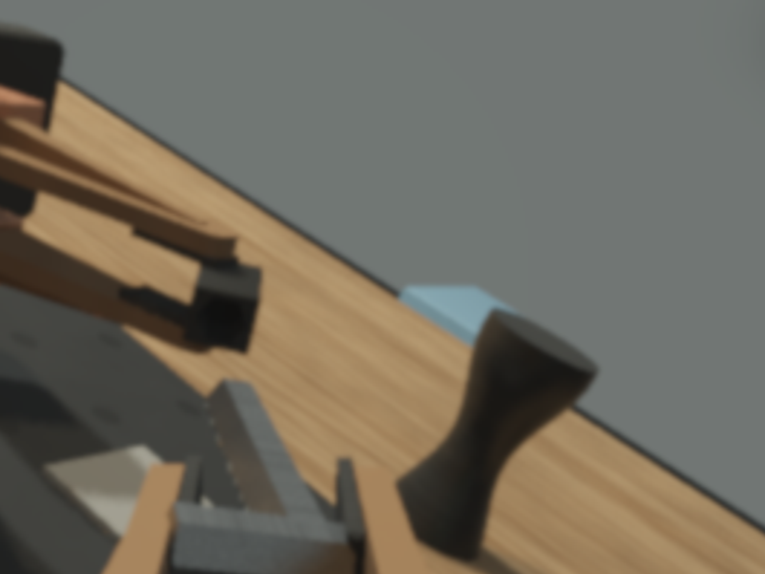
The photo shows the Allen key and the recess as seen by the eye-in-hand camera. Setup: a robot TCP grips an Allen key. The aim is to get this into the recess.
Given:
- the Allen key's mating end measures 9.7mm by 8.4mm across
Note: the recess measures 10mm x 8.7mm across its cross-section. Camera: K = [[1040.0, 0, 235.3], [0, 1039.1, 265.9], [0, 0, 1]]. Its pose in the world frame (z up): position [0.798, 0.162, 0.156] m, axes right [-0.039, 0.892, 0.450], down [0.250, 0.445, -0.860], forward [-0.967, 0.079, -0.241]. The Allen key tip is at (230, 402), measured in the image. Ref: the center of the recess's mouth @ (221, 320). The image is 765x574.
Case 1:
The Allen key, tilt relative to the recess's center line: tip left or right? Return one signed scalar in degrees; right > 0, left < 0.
-13
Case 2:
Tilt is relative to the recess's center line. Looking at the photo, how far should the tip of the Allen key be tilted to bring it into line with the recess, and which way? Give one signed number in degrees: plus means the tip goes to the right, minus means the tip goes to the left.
13°
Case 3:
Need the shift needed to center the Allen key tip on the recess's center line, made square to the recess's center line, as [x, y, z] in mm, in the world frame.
[0.0, -5.1, 3.3]
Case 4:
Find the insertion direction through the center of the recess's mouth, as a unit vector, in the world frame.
[-1.00, 0.00, 0.00]
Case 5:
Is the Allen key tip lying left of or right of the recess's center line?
Right
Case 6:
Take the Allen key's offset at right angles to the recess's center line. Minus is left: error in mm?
4 mm
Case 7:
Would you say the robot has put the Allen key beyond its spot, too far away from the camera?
Yes
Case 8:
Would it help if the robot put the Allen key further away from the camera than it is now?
No
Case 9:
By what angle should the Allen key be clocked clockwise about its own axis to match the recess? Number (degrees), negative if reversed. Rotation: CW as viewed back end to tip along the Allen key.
-1
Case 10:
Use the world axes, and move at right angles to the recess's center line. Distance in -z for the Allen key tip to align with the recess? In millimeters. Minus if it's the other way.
-3
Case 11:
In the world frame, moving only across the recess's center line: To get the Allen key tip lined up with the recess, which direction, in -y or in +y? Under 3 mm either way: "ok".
-y
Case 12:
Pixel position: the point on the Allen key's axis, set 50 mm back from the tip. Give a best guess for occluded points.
(306, 565)
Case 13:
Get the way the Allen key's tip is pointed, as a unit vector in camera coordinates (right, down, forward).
[-0.19, -0.27, 0.94]
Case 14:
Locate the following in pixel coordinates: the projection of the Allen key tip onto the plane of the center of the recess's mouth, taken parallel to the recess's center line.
(237, 346)
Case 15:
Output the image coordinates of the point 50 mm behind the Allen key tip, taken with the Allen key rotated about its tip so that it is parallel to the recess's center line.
(212, 560)
